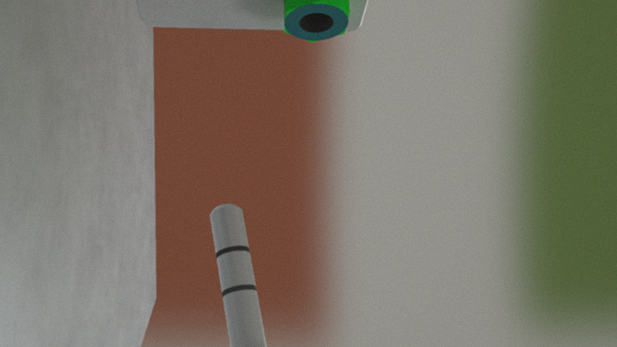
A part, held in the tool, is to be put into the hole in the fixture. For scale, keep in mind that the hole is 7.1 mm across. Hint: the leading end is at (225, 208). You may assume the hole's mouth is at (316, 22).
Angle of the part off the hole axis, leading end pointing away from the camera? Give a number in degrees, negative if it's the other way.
3
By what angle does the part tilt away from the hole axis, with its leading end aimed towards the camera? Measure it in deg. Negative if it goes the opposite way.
-3
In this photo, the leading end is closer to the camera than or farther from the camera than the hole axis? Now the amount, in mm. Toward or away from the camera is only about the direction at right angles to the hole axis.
10.6 mm farther
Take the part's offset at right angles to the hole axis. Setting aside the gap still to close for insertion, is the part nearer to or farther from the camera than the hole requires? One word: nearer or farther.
farther
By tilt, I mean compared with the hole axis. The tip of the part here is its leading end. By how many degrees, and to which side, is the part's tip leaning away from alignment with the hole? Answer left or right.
10 degrees, left
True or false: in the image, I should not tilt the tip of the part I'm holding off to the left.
True
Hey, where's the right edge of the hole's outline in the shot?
(333, 22)
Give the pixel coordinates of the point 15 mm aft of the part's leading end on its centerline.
(237, 282)
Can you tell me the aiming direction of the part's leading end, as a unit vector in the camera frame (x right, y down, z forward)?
[-0.19, -0.88, 0.43]
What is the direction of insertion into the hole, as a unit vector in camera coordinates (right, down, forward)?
[0.00, -0.92, 0.40]
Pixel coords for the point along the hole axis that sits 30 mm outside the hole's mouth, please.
(320, 158)
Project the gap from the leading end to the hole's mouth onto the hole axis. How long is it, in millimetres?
36.0 mm
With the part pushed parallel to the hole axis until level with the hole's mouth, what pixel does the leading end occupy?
(229, 51)
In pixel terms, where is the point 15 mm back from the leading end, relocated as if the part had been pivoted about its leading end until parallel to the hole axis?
(223, 284)
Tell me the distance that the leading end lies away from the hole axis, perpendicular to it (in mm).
21.1
